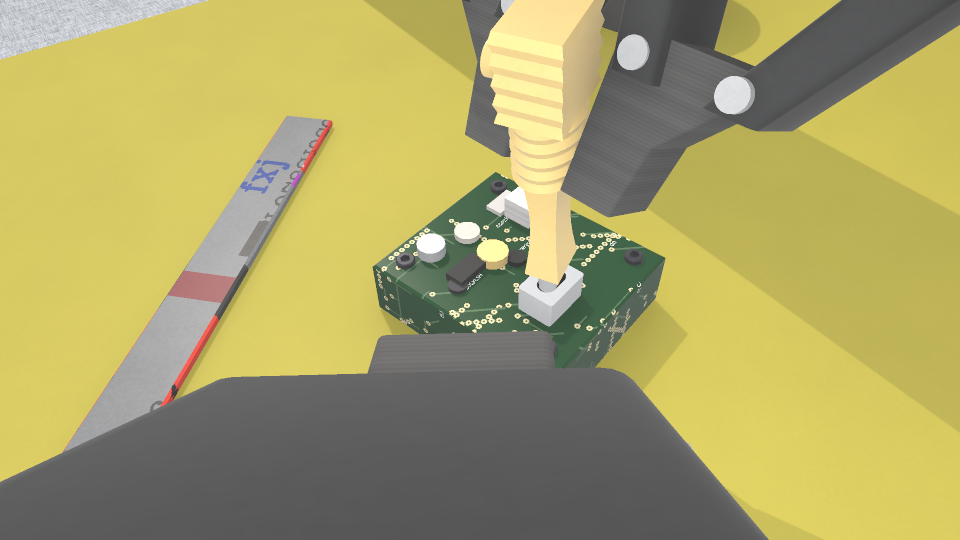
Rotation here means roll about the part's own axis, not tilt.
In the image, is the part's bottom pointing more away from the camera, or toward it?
Away

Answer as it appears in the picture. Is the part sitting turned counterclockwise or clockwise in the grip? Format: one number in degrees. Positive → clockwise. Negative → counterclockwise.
-18
